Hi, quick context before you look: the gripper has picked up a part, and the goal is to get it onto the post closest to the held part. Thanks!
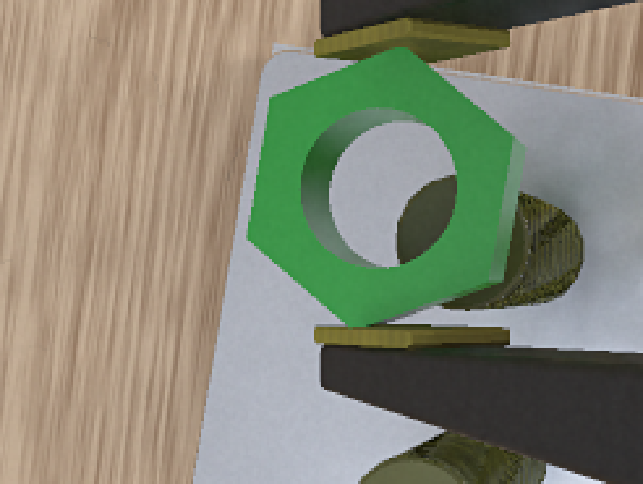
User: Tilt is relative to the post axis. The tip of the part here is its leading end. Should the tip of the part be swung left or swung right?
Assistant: It should be swung right.
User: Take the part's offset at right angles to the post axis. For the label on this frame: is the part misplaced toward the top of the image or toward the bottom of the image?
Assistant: Top
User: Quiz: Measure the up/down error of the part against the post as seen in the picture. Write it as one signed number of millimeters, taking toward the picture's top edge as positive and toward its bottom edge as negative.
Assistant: +5.1 mm
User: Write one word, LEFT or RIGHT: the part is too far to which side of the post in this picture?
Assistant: LEFT
